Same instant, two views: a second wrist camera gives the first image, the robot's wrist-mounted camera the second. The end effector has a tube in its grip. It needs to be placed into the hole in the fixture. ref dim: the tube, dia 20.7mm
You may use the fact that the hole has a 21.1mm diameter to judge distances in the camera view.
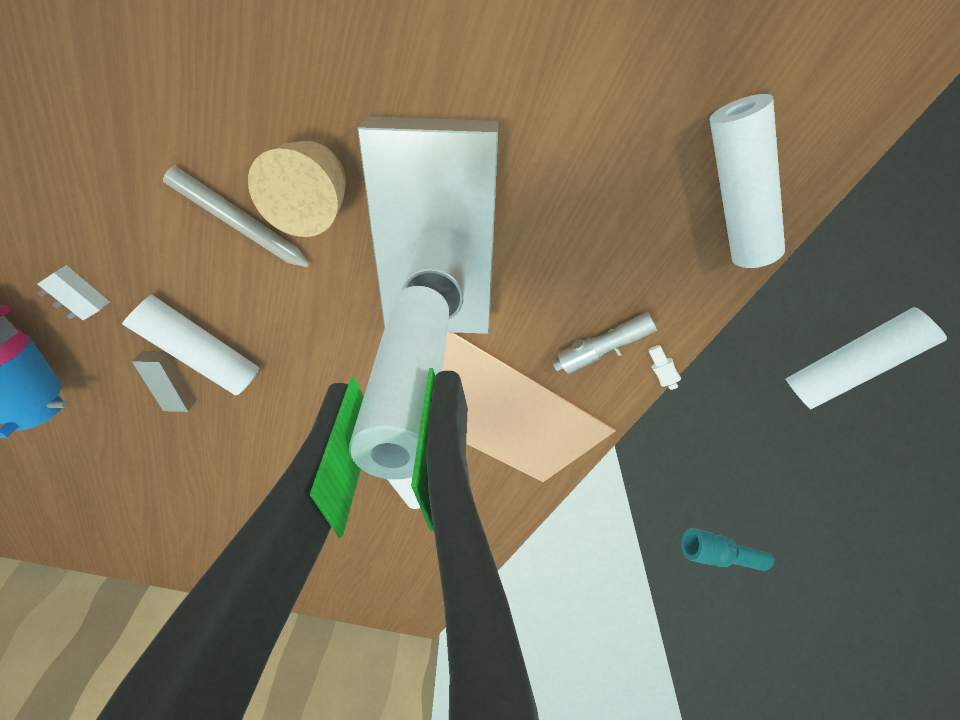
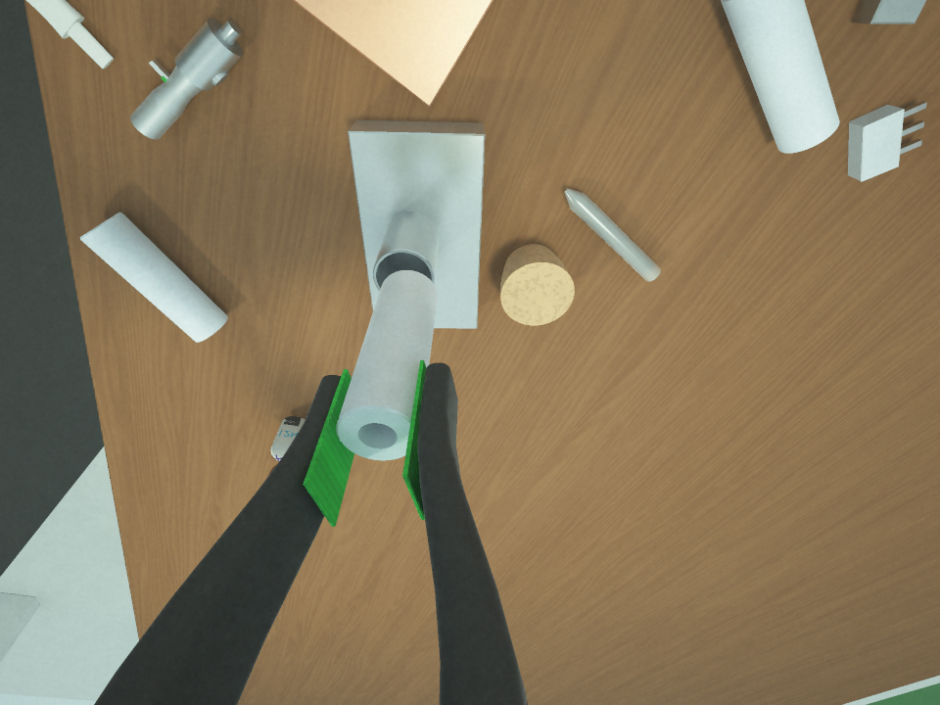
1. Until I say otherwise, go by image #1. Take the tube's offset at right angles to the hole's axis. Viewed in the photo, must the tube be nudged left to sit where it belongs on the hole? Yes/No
No

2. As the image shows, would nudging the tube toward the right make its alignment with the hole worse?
No

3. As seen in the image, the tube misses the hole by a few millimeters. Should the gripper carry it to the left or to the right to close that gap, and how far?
To the right, 3.1 mm
